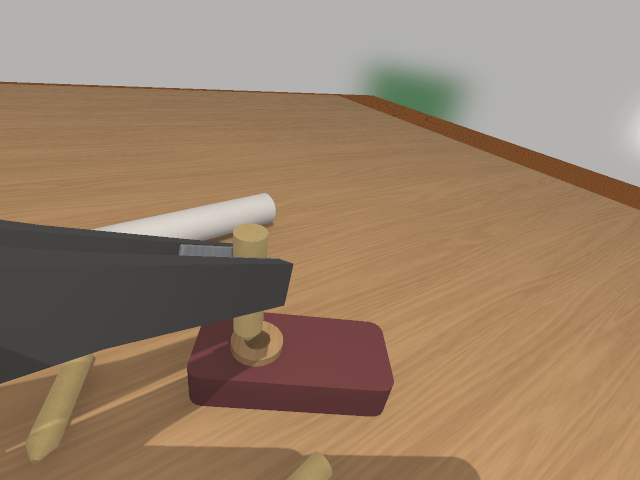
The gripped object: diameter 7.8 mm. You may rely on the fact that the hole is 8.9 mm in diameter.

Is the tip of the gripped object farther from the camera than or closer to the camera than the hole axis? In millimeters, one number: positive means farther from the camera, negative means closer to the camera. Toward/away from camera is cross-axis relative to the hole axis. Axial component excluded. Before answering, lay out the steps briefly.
Bottom at [247, 338], hole at [257, 339]
Gap along the axis ≈ 18.8 mm
Pushed straight in, it lands at [245, 381]
Its miss has a component of 42.5 px closer to the camera
Scale that way ≈ 2.53 px/mm
Offset = 42.5 / 2.53 = 16.8 mm
Answer: -16.8
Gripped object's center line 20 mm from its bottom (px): [249, 281]
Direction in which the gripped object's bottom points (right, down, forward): [-0.13, 0.84, 0.53]
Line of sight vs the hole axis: 42 deg
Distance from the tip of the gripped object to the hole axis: 17.1 mm
